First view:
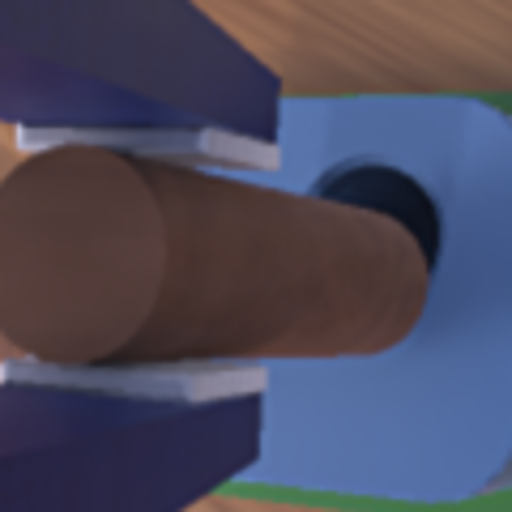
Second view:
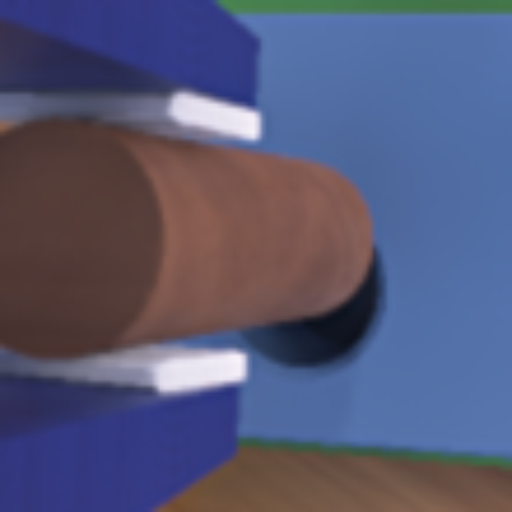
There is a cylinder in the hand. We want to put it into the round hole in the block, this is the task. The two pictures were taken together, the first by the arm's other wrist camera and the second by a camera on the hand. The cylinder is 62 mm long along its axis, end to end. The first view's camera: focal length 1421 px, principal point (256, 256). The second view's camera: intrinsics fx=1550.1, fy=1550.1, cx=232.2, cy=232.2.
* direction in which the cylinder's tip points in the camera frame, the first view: [0.42, 0.05, 0.90]
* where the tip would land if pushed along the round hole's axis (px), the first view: (364, 284)
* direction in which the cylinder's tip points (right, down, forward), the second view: [0.31, 0.00, 0.95]
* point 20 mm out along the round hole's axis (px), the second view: (251, 300)
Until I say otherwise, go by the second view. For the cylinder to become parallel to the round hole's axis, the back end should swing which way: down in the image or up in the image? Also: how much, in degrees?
down, 1 degree
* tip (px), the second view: (296, 238)
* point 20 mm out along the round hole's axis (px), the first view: (292, 220)
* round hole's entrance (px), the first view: (367, 235)
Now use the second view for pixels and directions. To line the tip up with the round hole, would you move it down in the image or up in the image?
down
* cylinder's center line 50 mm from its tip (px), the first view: (145, 261)
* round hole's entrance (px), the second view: (298, 290)
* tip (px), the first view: (358, 283)
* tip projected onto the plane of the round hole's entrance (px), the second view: (300, 238)
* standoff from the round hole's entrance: 1.9 mm
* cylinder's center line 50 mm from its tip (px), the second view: (117, 239)
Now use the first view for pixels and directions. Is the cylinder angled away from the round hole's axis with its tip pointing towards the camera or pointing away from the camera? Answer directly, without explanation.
away
